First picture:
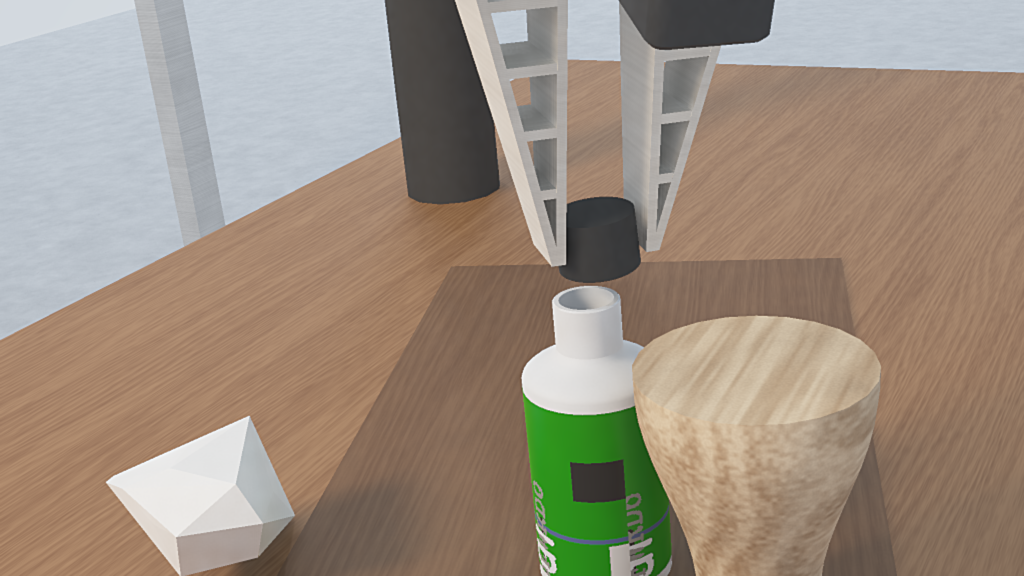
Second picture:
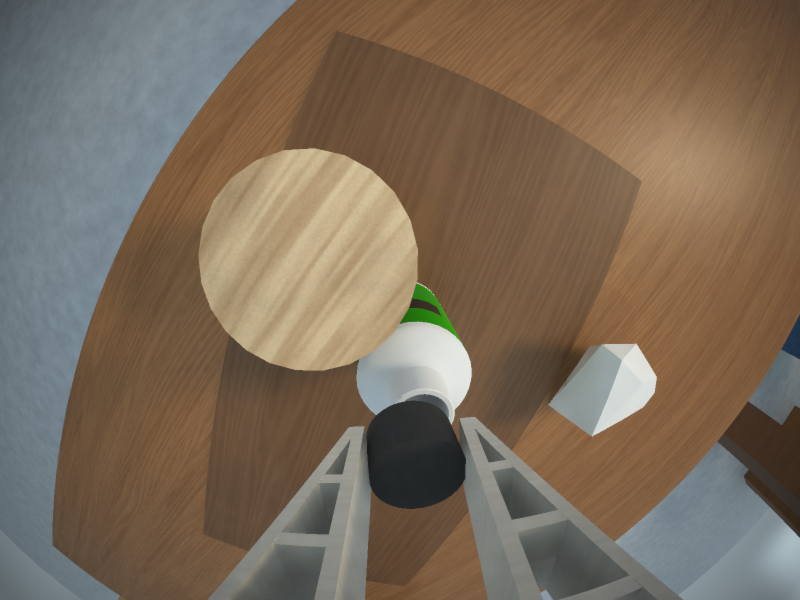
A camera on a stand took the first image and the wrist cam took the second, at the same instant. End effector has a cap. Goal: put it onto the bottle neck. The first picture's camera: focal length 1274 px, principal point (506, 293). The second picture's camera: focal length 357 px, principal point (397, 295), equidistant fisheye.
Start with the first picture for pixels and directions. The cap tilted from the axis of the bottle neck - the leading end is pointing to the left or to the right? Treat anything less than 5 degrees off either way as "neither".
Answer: neither

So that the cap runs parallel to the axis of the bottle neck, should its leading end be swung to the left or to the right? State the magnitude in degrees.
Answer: 3 degrees left

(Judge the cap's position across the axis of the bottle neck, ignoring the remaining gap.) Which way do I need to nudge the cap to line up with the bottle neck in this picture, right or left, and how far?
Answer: Left, 5.0 mm

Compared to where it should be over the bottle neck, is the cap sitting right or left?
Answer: right

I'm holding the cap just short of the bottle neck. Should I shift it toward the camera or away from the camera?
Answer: I should shift it toward the camera.

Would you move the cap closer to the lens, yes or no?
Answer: Yes
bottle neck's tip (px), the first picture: (586, 298)
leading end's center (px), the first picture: (600, 265)
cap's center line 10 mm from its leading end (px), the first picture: (595, 235)
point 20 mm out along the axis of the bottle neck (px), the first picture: (581, 238)
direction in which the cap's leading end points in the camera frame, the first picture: [0.15, 0.90, 0.40]
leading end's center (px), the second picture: (409, 436)
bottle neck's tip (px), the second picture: (422, 416)
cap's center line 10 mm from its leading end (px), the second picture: (414, 457)
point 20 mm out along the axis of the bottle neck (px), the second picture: (430, 457)
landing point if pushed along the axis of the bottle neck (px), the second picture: (406, 416)
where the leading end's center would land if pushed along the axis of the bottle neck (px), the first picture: (602, 296)
